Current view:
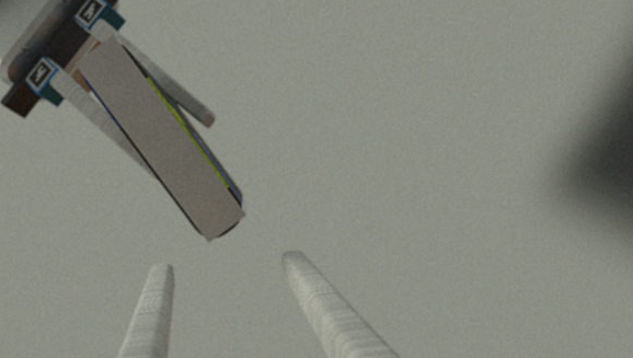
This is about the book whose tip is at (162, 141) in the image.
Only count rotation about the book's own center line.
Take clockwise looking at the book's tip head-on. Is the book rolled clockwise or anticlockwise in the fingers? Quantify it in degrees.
clockwise, 14°

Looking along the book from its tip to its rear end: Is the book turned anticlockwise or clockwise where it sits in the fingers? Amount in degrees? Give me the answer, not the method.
clockwise, 14°
